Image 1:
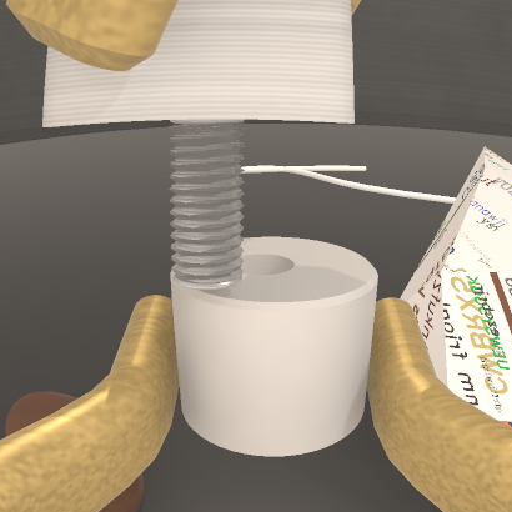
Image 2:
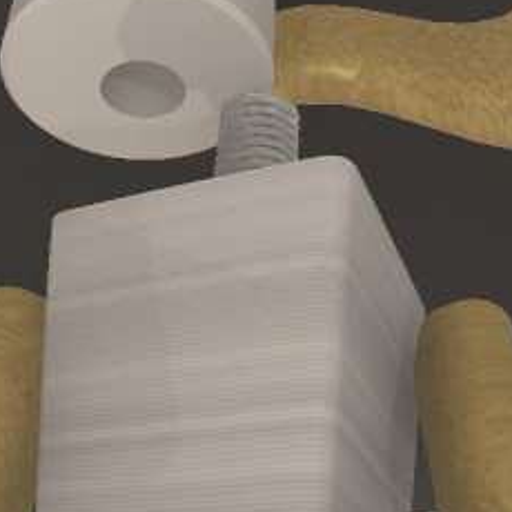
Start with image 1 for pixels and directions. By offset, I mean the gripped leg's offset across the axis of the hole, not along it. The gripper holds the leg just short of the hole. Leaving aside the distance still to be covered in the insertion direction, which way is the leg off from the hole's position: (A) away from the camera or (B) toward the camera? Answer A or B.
B

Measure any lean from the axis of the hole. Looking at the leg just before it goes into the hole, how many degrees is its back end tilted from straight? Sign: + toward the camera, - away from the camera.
-2°

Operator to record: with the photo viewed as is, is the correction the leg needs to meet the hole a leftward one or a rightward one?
Rightward

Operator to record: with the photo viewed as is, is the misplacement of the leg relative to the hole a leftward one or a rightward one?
Leftward
